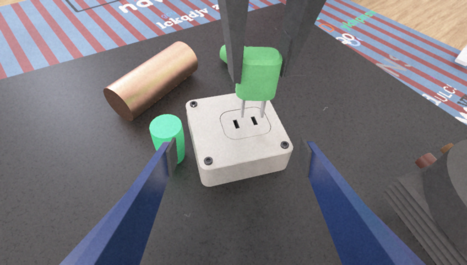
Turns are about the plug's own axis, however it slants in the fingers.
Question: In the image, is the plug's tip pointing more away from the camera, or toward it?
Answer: Away
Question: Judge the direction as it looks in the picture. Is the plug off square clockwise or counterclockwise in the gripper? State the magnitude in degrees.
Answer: Clockwise, 14°
